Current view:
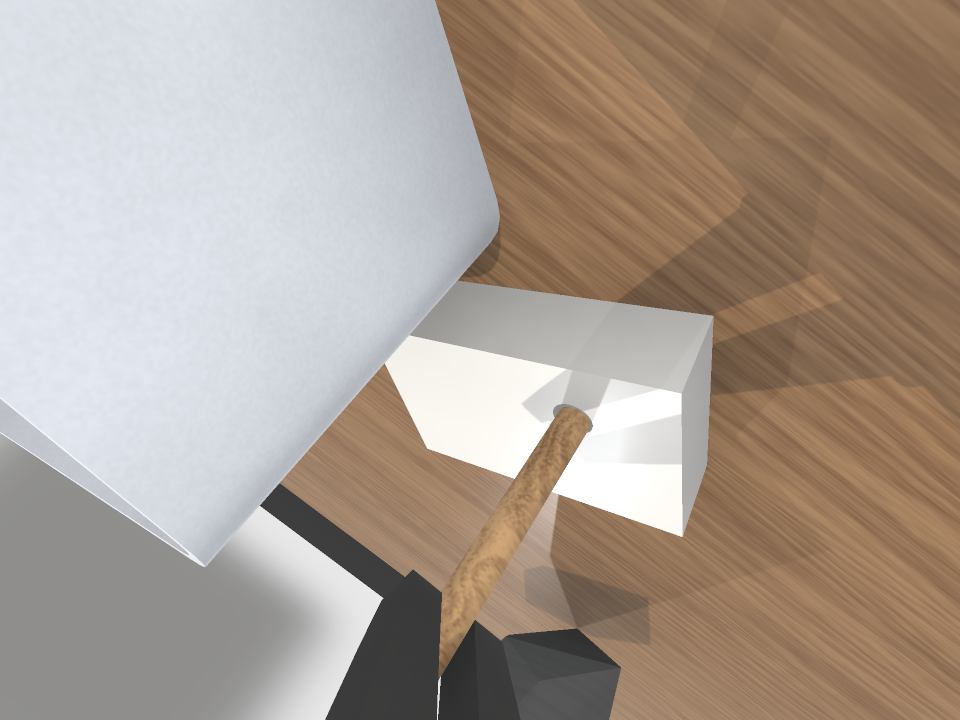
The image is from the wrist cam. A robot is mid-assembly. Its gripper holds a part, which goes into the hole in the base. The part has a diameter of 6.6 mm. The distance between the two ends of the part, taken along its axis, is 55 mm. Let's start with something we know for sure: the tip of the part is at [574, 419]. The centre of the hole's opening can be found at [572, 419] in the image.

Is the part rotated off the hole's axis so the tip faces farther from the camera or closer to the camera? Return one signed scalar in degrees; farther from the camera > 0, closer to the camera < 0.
-0.7
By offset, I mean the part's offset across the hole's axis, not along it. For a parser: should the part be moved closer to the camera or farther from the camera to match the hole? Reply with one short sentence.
It should be moved farther from the camera.
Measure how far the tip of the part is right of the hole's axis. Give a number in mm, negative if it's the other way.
0.4
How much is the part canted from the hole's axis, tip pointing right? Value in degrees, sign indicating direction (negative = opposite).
2.8
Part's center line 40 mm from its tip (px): [458, 604]
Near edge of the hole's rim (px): [578, 408]
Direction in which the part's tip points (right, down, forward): [0.54, -0.65, 0.53]
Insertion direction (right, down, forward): [0.50, -0.67, 0.55]
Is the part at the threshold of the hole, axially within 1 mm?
Yes
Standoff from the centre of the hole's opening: 0.3 mm
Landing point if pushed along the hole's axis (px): [575, 417]
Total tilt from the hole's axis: 2.9 deg
